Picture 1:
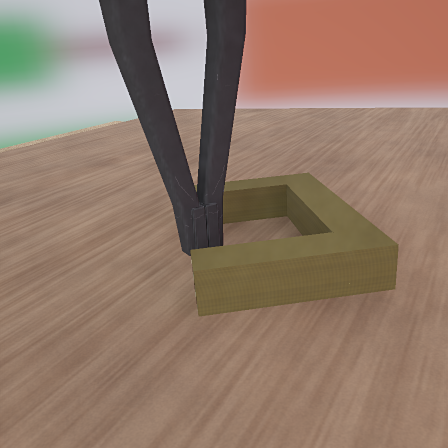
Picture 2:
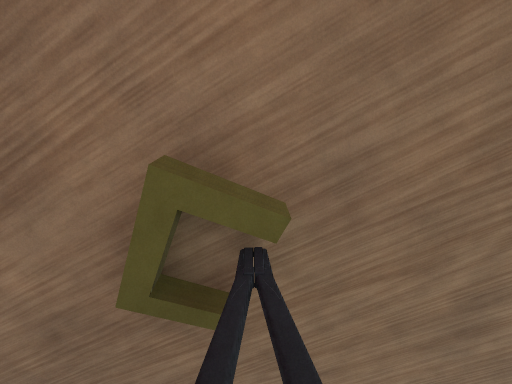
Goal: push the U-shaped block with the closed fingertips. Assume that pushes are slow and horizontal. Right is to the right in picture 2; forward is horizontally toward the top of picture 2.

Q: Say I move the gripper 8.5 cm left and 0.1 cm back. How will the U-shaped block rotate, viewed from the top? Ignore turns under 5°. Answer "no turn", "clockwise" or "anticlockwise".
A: no turn

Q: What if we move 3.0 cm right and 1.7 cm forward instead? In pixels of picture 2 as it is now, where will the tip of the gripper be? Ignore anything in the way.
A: (303, 231)
